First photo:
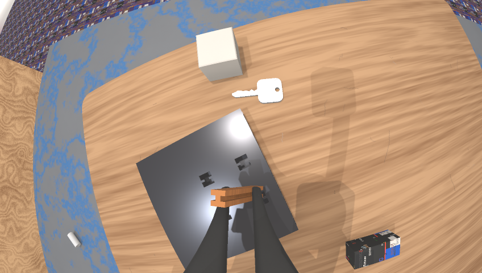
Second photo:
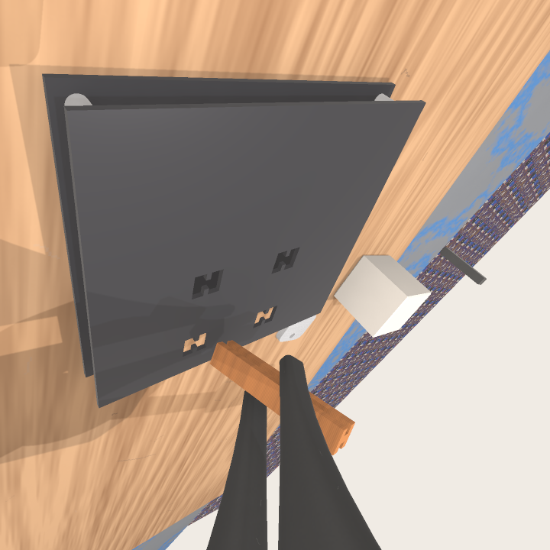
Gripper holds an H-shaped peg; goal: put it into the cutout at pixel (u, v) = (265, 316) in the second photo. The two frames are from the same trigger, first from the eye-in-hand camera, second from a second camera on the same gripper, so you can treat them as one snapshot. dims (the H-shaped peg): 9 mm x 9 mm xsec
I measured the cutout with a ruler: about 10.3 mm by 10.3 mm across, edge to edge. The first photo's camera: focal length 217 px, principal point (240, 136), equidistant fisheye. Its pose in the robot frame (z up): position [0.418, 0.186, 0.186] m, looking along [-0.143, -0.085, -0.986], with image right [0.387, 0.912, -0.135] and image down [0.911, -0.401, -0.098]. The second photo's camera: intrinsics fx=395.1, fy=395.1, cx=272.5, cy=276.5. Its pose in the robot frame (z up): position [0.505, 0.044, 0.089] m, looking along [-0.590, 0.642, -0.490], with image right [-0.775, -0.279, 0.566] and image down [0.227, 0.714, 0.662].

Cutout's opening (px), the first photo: (242, 162)
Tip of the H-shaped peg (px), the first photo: (257, 191)
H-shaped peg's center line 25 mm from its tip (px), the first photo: (242, 194)
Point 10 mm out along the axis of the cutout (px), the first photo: (241, 162)
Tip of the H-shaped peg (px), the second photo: (221, 351)
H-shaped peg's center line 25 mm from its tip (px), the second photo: (270, 386)
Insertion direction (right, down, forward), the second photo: [-0.57, -0.66, 0.49]
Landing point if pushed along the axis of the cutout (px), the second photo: (213, 339)
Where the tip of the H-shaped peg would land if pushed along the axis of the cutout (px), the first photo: (257, 190)
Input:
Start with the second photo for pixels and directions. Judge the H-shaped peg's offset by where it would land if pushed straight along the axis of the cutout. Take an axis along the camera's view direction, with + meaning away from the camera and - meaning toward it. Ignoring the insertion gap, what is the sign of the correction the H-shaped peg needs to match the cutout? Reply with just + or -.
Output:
+
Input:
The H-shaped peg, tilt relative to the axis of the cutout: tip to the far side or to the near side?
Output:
Far side
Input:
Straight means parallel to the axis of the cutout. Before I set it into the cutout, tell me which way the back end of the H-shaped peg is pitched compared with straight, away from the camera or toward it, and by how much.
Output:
Toward the camera by 7°
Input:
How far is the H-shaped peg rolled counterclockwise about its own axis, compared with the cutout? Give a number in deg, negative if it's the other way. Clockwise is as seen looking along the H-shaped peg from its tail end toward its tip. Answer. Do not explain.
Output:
-26
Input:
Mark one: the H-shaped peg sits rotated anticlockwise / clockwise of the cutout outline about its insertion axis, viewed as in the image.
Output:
clockwise
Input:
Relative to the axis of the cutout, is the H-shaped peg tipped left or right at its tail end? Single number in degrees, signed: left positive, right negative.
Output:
-18
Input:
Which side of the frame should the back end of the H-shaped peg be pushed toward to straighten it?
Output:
Left
